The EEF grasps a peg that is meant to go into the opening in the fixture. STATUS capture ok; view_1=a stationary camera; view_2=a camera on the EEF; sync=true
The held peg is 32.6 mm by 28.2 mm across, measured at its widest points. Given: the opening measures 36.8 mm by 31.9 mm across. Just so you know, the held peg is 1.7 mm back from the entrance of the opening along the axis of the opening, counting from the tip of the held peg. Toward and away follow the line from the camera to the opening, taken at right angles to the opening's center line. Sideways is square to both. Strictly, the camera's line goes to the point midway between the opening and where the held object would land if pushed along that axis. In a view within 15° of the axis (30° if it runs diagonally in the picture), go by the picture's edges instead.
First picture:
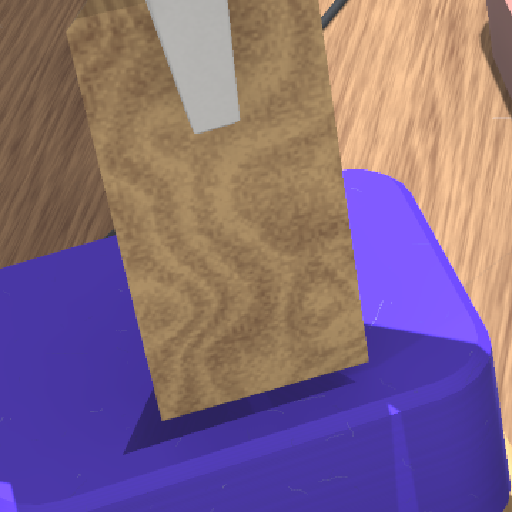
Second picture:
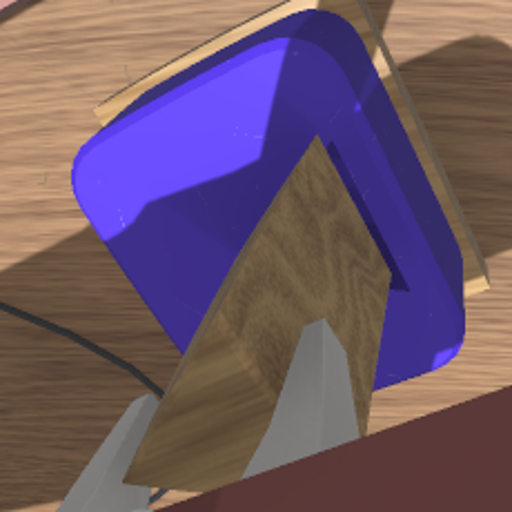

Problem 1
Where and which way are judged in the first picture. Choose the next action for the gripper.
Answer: Tilt the peg's rear end 3 degrees to the left, pivoting on its leading end. Shift the peg 4.7 mm to the left. Then push it straight in.
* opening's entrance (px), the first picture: x=224, y=374
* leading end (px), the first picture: x=252, y=357
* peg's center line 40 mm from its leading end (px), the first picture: x=210, y=146
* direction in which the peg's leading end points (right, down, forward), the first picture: [0.07, 0.76, 0.65]
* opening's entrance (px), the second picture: x=325, y=238
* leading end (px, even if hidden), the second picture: x=314, y=222
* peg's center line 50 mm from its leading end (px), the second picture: x=258, y=361
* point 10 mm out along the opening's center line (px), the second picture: x=319, y=261
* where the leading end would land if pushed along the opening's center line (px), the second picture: x=315, y=219
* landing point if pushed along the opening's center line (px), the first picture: x=254, y=365
